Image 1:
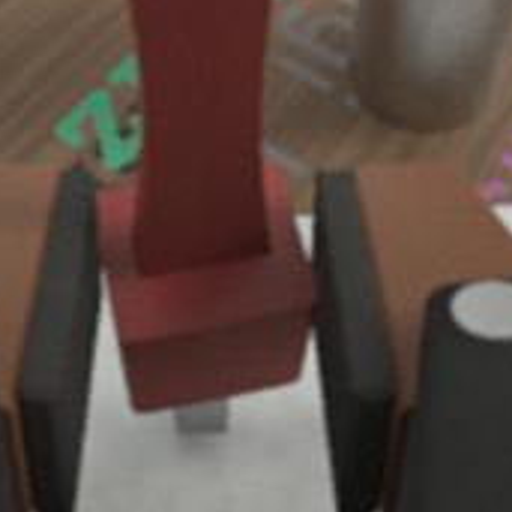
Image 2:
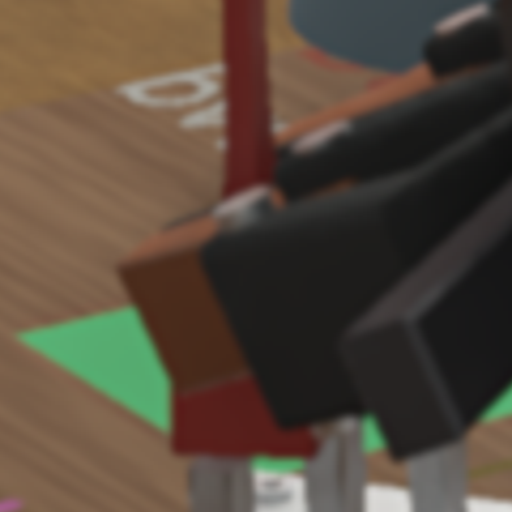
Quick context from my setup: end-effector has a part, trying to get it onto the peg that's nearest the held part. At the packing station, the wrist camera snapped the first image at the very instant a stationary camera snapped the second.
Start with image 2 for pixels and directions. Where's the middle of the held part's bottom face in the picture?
(258, 427)
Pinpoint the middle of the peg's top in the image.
(220, 459)
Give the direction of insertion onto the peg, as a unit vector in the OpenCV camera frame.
[0.01, 0.96, 0.29]
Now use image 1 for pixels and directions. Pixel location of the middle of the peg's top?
(200, 313)
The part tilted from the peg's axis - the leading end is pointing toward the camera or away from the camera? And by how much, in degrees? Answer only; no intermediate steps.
0°
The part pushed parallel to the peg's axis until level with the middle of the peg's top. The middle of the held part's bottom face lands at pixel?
(202, 348)
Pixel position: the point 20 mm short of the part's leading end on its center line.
(201, 215)
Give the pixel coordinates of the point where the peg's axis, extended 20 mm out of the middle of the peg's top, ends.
(199, 195)
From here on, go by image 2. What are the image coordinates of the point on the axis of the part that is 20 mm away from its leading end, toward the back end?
(250, 190)
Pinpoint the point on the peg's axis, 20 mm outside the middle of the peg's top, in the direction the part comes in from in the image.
(212, 223)
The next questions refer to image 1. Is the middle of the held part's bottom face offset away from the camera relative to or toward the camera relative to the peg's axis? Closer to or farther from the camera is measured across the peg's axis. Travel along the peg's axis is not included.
Toward
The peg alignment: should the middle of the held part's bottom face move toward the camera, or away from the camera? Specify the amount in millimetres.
Away, 3.3 mm
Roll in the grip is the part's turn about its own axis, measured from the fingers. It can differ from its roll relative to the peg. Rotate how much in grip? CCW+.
-12°
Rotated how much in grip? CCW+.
+12°
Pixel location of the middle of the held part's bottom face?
(202, 334)
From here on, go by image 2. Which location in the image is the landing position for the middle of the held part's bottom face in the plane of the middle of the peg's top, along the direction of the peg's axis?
(260, 463)
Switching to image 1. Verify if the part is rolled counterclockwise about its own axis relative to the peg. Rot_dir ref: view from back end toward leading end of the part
Yes
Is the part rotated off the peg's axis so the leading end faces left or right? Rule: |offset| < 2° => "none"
none
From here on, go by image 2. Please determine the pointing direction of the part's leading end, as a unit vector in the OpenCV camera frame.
[0.01, 0.96, 0.29]
